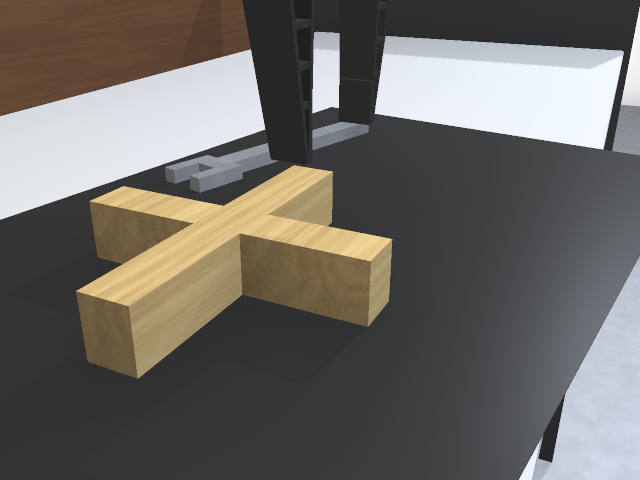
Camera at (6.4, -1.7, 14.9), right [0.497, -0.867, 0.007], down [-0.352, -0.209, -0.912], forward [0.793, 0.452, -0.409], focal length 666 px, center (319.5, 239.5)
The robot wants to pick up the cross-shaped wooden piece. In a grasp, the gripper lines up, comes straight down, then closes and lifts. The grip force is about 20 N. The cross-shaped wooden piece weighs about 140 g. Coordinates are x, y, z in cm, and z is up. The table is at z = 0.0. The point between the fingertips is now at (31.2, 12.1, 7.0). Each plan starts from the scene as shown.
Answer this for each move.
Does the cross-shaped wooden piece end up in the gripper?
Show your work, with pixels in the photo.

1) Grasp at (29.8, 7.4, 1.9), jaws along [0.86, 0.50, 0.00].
Open fingertips: (397, 248) and (416, 319)
Their height above the table: 1.9 cm
Way in: clear.
The fingers overlap it by 1.2 cm from their tips.
They only catch its edge, so the first finger pushes it aside.
Answer: No

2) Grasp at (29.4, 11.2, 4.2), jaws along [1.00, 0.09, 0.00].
Open fingertips: (290, 242) and (352, 191)
Their height above the table: 4.2 cm
Way in: clear.
Between the pads: nothing. They close 1.1 cm short of it.
Answer: No
